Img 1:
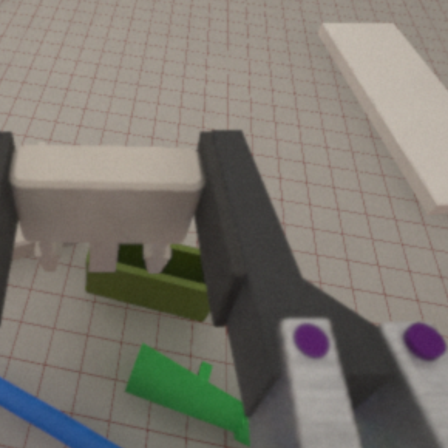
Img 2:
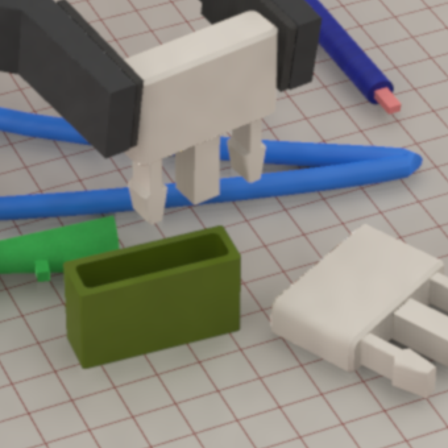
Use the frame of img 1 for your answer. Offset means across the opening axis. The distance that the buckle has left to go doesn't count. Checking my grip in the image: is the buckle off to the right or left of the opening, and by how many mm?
Left, 14.6 mm

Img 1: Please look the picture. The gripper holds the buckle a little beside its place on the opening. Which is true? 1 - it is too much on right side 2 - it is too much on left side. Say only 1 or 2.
2

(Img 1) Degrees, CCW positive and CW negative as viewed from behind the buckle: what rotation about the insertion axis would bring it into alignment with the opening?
-14°

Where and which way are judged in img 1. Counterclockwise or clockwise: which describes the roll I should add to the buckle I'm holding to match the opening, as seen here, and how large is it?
Clockwise, 14°.

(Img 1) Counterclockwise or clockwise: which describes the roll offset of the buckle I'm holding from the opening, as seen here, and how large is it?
Counterclockwise, 14°.

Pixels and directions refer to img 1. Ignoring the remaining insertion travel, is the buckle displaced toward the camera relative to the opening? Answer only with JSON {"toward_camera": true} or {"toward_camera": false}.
{"toward_camera": true}
